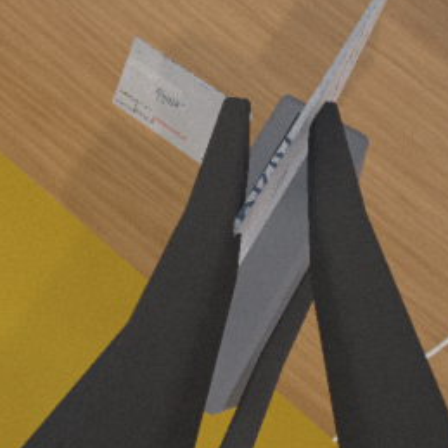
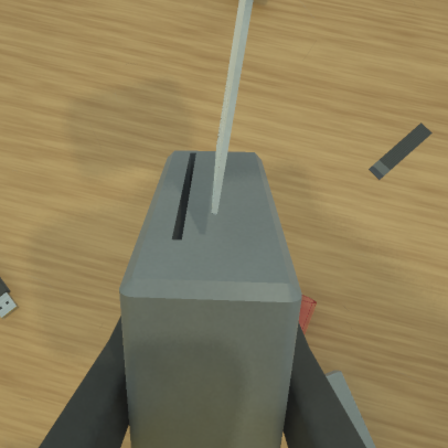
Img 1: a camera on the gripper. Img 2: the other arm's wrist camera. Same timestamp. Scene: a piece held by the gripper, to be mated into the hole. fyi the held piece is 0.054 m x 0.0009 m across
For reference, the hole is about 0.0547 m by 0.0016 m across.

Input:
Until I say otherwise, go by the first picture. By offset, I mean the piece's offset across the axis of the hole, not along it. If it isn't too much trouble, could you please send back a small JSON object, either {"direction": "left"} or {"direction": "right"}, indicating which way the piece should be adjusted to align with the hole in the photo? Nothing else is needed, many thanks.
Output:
{"direction": "left"}
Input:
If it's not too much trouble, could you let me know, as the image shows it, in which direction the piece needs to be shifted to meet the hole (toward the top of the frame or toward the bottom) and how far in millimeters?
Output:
Toward the top of the frame, 5.1 mm
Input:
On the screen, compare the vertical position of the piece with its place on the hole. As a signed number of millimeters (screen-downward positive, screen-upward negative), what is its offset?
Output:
+5.1 mm
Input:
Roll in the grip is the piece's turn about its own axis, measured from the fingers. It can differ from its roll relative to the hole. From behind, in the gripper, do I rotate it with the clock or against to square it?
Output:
against
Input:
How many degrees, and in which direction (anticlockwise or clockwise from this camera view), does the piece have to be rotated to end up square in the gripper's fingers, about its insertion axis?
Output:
29°, anticlockwise
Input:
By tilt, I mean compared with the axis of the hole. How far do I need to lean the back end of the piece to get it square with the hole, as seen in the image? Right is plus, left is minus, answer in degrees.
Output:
-8°
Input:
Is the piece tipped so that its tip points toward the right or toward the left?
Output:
Its tip points toward the left.
